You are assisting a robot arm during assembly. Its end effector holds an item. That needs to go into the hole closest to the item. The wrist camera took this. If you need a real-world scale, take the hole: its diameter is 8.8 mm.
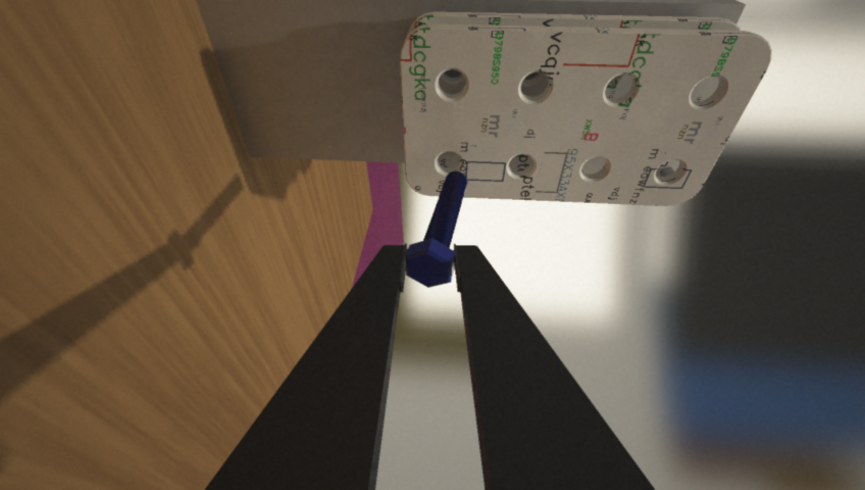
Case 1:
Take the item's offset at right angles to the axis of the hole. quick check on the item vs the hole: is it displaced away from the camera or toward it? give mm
away from the camera, 2.3 mm
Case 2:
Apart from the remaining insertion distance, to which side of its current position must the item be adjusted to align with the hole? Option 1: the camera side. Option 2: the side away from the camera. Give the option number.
1
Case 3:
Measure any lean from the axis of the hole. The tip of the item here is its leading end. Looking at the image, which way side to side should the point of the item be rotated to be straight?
Left
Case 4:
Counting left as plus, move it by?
3.0 mm
